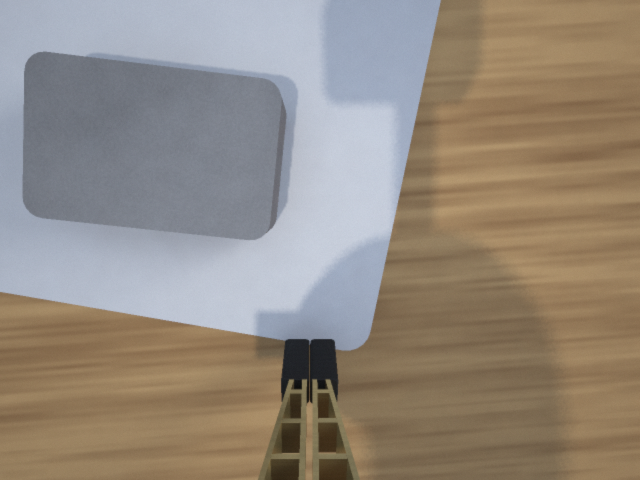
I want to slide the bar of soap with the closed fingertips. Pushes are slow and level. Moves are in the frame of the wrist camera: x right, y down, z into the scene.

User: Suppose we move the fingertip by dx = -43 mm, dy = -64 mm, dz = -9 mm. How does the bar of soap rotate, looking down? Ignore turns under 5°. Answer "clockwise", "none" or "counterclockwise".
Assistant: counterclockwise

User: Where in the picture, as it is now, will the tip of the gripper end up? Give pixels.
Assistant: (193, 184)
